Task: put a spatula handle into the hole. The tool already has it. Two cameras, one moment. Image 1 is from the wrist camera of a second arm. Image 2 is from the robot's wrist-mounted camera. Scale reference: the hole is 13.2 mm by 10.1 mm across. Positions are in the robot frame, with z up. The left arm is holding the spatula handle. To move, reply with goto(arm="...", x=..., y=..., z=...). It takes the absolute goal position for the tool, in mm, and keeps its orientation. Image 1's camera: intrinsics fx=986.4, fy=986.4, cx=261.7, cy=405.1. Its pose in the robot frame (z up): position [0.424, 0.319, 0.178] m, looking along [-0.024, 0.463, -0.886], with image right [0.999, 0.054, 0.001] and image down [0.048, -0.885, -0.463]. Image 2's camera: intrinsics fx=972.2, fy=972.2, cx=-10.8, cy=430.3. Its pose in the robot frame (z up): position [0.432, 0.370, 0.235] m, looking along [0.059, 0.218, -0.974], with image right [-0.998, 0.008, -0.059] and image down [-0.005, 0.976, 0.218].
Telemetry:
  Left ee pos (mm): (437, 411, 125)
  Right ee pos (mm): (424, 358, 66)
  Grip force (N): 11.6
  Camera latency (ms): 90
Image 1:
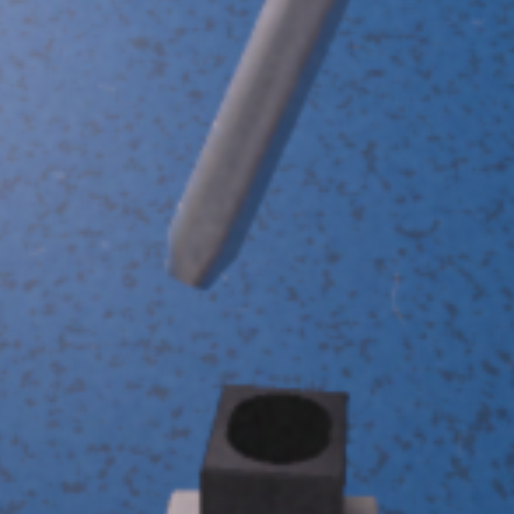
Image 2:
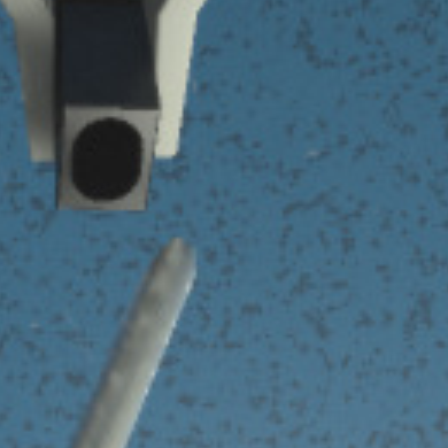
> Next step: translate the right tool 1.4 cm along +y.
goto(arm="right", x=424, y=372, z=66)
